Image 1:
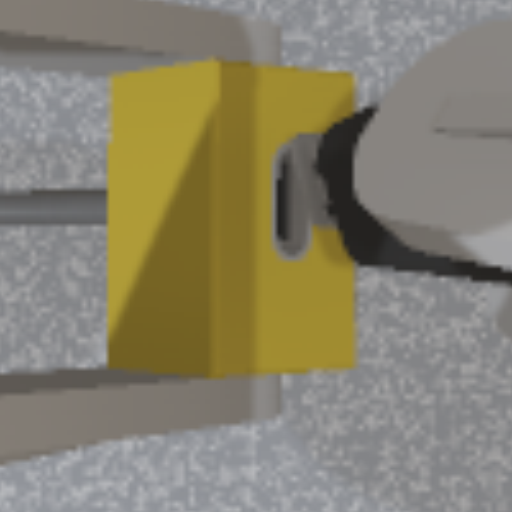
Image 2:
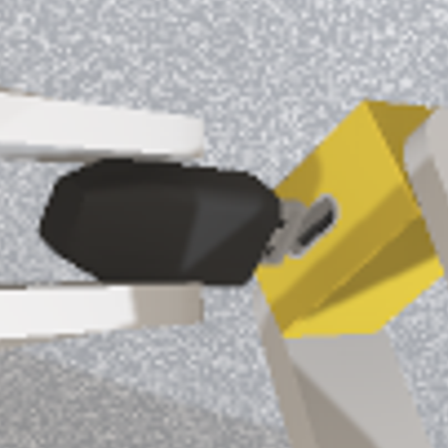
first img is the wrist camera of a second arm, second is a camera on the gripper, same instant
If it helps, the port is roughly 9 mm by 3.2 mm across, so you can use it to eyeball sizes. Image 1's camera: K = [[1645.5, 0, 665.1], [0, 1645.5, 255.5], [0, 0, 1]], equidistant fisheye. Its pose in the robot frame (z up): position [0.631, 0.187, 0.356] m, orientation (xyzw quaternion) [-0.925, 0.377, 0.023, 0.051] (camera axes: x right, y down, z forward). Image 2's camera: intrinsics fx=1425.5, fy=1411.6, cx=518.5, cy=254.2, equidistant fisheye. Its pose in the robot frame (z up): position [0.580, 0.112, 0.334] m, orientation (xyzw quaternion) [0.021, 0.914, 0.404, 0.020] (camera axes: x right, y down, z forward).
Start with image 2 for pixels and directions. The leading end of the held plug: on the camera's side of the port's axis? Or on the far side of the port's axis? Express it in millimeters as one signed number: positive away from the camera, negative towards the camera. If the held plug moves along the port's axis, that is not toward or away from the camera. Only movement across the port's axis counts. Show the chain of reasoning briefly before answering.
Image 2: tip at (288, 233), port at (310, 226)
Image 1: tip at (309, 180), port at (291, 201)
Let g be the gap along the axis, d the offset away from image 2's camera, and s the offset downward in image 2
s ≈ 0.9 mm
In image 2 it looks 2.5 mm out along the axis: 0.72 g + 0.7 d = 2.5
In image 1 it looks -1.7 mm across the axis (down is positive): -0.79 d - 0.61 s = -1.7
Solving: g = 2.1 mm, d = 1.5 mm
=> 1.5

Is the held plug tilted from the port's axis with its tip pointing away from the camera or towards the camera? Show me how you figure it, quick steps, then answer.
Tip at (288, 233)
30 mm back along its center line: (81, 216)
If it were straight, that would be at (69, 231)
The difference has a component of 11.7 px towards the camera
At about 5.7 px/mm, that's 11.7 / 5.7 = 2.1 mm
Its tail end leans asin(2.1 / 30) = 4° that way, so its tip points away from the camera
=> Away

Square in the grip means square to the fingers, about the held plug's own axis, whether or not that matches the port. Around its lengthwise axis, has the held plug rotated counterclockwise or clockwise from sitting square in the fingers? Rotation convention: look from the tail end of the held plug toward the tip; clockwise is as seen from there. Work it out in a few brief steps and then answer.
Across its tip, its midline runs from (274, 264) to (303, 202)
Square in the fingers, that would run from (287, 269) to (289, 198)
So it's rolled about 31° clockwise
=> Clockwise

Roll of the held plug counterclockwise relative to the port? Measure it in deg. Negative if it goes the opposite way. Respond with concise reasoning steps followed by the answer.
Across its tip, its midline runs from (274, 264) to (303, 202)
Matched to the port, that would run from (266, 253) to (311, 213)
So it's rolled about 26° counterclockwise
=> 26
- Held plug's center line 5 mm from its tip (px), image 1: (348, 183)
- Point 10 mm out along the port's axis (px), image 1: (371, 198)
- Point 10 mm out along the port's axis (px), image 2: (244, 225)
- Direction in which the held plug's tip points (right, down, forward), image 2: [0.55, 0.05, 0.83]
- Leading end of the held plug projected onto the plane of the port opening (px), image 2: (301, 234)
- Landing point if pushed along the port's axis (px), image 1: (293, 181)
